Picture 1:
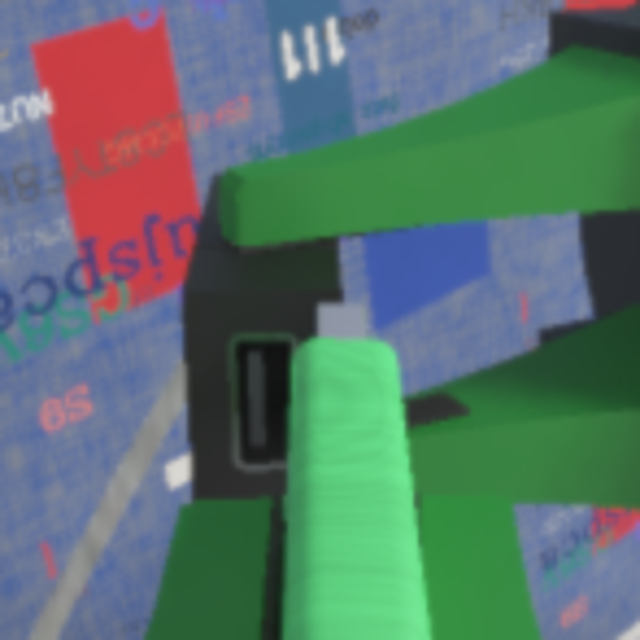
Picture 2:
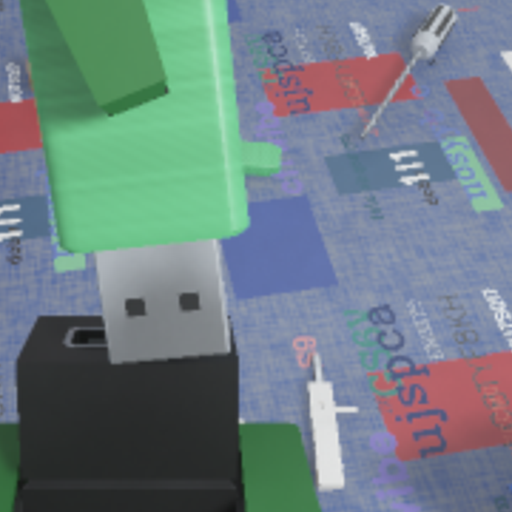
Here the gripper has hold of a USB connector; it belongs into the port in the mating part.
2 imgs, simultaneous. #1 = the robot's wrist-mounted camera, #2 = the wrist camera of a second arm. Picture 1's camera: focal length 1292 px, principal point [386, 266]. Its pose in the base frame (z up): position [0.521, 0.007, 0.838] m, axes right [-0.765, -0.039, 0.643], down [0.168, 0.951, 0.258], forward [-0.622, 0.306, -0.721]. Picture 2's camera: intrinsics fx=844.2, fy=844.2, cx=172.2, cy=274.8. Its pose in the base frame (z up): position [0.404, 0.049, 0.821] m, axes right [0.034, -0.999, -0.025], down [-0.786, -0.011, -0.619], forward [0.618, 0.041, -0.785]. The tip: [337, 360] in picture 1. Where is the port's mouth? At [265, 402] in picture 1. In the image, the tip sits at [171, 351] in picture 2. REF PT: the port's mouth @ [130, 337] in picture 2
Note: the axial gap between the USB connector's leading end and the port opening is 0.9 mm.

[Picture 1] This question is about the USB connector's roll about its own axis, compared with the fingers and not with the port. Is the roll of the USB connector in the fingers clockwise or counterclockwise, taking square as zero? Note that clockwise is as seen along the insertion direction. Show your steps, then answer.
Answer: Across its tip, its midline runs from [313, 359] to [361, 361]
Square in the fingers, that would run from [313, 361] to [361, 359]
So it's rolled about 6° clockwise
Final answer: Clockwise
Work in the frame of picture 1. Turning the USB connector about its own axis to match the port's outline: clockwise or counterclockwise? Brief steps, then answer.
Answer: Across its tip, its midline runs from [313, 359] to [361, 361]
Matched to the port, that would run from [313, 361] to [361, 360]
So it's rolled about 4° clockwise
Final answer: Counterclockwise
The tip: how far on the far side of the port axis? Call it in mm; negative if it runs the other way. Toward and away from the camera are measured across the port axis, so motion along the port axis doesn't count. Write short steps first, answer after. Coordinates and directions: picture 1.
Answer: Picture 1: tip at [337, 360], port at [265, 402]
Picture 2: tip at [171, 351], port at [130, 337]
Let g be the gap along the axis, d the offset away from picture 1's camera, and s the offset to the right in picture 1
s ≈ 6.8 mm
In picture 1 it looks -4.3 mm out along the axis: 0.41 g + 0.91 d - 0.06 s = -4.3
In picture 2 it looks -1.5 mm out along the axis: 0.94 g + 0.03 d - 0.33 s = -1.5
Solving: g = 0.9 mm, d = -4.7 mm
Final answer: -4.7
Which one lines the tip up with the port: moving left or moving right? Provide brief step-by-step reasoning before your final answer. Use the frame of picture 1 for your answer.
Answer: Tip at [337, 360], port at [265, 402]
Gap along the axis ≈ 0.9 mm
Pushed straight in, it lands at [337, 357]
Its miss has a component of 71.4 px right
Scale that way ≈ 10.55 px/mm
Offset = 71.4 / 10.55 = 6.8 mm
Final answer: Left
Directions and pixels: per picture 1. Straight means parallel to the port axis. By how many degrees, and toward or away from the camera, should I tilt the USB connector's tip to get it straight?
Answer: 7 degrees, away from the camera.
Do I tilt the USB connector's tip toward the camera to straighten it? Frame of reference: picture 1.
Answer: No.
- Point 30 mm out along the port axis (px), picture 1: [254, 570]
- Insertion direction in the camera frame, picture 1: [-0.06, -0.31, 0.95]
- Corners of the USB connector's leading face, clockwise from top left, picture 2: [115, 349], [230, 338], [230, 354], [109, 365]
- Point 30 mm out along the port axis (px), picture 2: [127, 52]
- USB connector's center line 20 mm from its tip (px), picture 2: [144, 154]
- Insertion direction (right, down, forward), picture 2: [0.00, 0.96, 0.26]
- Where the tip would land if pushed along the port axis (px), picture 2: [171, 359]
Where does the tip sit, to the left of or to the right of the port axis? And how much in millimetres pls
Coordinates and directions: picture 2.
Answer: Right, 4.2 mm
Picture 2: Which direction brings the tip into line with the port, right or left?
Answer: Left
